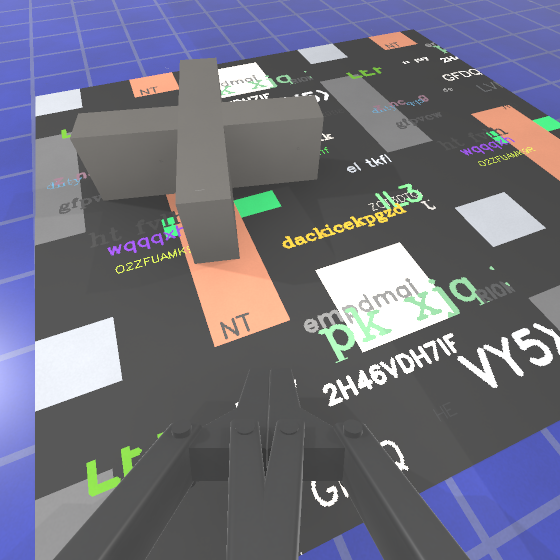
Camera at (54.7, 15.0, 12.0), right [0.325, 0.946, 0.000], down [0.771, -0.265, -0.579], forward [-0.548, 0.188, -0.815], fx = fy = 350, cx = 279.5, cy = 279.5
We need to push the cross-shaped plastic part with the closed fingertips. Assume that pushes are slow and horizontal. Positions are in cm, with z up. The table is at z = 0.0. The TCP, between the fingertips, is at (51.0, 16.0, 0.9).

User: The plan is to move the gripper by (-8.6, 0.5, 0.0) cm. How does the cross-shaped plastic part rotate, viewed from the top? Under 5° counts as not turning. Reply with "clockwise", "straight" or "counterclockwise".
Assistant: straight
